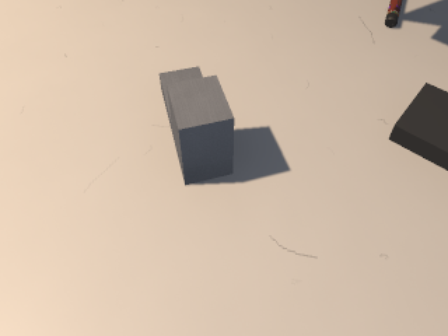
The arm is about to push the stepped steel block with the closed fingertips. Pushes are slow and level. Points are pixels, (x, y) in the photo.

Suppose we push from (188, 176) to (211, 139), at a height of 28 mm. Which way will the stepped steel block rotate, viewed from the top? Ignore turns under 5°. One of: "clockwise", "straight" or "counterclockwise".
counterclockwise
